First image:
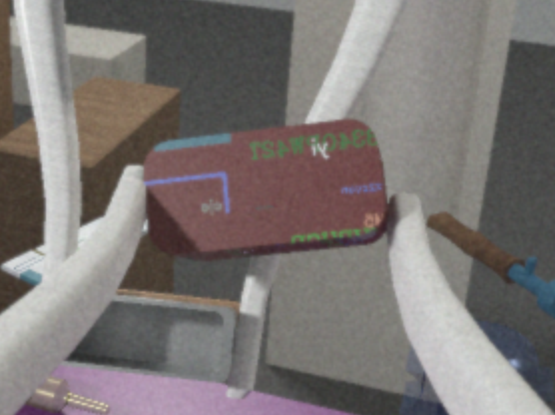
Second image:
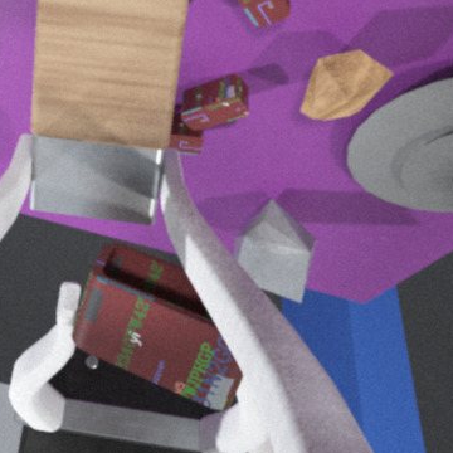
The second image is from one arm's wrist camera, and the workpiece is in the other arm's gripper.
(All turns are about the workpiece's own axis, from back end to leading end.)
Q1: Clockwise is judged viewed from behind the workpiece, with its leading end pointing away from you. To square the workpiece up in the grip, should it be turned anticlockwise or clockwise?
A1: clockwise

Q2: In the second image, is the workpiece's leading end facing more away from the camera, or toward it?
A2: toward

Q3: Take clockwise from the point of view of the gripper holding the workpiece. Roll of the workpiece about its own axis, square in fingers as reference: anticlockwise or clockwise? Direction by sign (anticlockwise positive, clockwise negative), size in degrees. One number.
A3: 11.1
